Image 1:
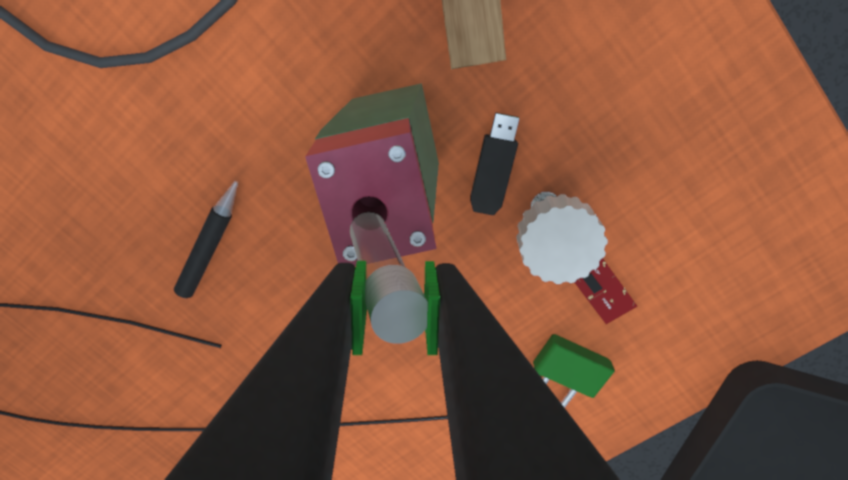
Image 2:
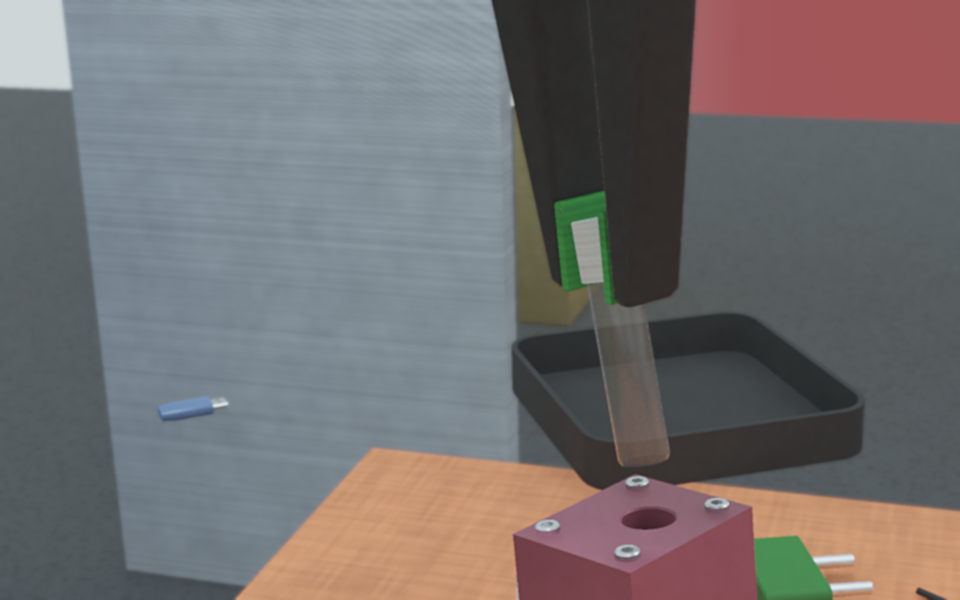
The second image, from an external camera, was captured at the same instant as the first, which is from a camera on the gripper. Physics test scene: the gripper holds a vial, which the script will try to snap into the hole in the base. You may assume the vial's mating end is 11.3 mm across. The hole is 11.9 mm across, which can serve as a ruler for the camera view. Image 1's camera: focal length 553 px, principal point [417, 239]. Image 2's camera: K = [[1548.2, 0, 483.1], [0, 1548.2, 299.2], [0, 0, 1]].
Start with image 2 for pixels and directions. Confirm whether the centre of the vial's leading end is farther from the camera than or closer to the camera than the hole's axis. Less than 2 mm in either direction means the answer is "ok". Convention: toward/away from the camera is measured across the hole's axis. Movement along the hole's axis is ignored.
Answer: ok
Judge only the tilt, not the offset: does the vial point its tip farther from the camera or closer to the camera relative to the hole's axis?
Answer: Closer
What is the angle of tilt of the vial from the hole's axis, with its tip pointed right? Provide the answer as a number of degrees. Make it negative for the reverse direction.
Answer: +6
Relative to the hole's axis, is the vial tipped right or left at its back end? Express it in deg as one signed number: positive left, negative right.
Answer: +6
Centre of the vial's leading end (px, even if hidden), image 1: [367, 228]
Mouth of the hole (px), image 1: [369, 213]
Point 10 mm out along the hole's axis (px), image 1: [368, 224]
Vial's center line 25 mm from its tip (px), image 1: [380, 262]
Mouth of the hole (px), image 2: [648, 517]
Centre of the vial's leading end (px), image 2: [644, 460]
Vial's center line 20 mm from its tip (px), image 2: [629, 371]
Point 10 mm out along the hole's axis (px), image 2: [645, 475]
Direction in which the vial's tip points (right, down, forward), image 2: [0.18, 0.98, 0.09]
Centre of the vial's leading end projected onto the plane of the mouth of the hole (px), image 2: [648, 517]
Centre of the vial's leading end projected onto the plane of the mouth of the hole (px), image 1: [369, 214]
